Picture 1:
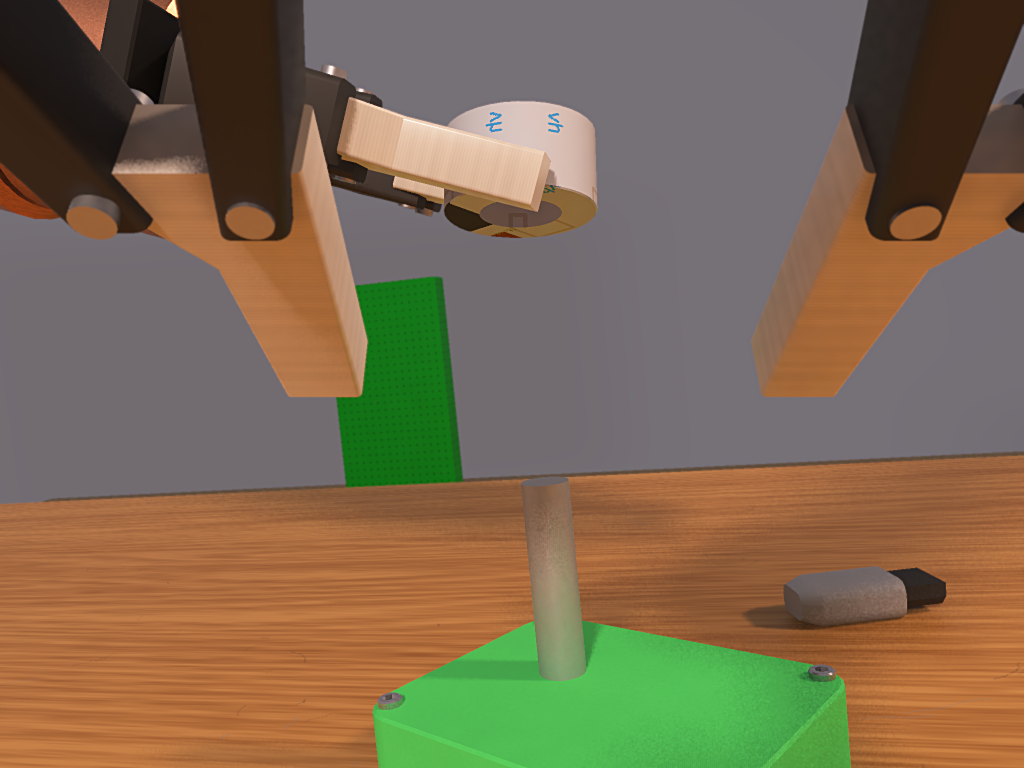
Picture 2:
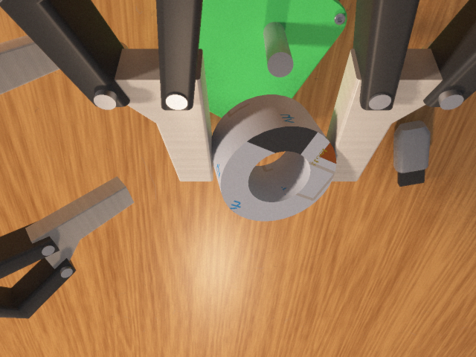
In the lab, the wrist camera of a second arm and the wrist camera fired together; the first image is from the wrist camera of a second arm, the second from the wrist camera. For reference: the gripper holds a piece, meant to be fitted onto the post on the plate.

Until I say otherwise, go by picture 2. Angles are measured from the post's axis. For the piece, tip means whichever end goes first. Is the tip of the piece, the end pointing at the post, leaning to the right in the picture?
No

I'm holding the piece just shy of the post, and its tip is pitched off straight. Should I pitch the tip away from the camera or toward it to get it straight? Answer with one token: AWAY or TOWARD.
AWAY

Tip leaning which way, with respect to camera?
Toward the camera.

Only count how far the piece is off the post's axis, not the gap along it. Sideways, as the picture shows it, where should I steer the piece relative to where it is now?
Further right

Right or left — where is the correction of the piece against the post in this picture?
Right

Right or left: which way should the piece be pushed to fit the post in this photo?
It should be pushed to the right.
